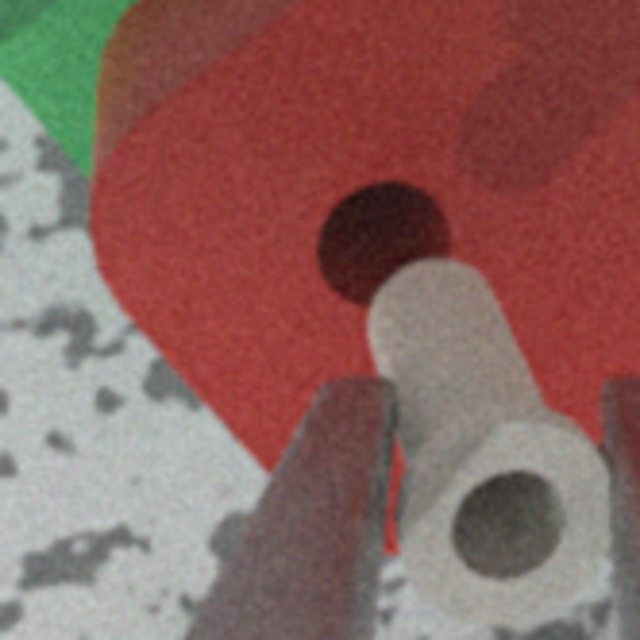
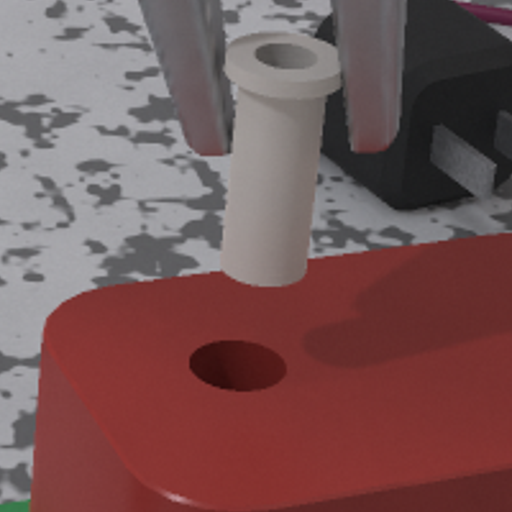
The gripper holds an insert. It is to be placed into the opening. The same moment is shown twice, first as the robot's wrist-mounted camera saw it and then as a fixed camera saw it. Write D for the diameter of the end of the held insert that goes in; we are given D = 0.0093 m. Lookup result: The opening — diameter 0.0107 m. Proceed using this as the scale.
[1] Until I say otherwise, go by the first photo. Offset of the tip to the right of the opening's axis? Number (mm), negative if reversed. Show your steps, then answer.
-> Tip at (433,321), opening at (384,245)
Gap along the axis ≈ 12.6 mm
Pushed straight in, it lands at (405,241)
Its miss has a component of 20.6 px right
Scale that way ≈ 12.95 px/mm
Offset = 20.6 / 12.95 = 1.6 mm
Answer: 1.6

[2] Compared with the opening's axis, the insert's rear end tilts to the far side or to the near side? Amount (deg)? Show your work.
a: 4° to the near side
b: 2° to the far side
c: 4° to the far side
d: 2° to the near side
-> Tip at (433,321)
20 mm back along its center line: (492,479)
If it were straight, that would be at (492,488)
The difference has a component of 8.4 px to the near side
At about 14.77 px/mm, that's 8.4 / 14.77 = 0.6 mm
Its rear end leans asin(0.6 / 20) = 2° that way, so its tip points to the far side
Answer: d

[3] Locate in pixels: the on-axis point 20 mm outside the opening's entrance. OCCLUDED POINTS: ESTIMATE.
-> (428,381)

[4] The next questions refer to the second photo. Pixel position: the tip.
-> (263,266)

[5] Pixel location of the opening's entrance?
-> (237,365)

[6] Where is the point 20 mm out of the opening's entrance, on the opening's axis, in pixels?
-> (254,203)

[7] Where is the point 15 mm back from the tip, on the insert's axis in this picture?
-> (276,139)

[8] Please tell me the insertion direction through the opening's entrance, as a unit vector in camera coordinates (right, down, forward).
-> [-0.12, 0.91, 0.40]

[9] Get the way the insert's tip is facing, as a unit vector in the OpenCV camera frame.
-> [-0.12, 0.92, 0.38]

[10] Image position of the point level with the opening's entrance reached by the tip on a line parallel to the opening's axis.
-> (252,367)

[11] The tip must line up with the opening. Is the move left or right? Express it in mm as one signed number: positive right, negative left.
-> -1.6

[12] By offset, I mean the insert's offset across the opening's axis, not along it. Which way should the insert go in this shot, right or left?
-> It should go left.
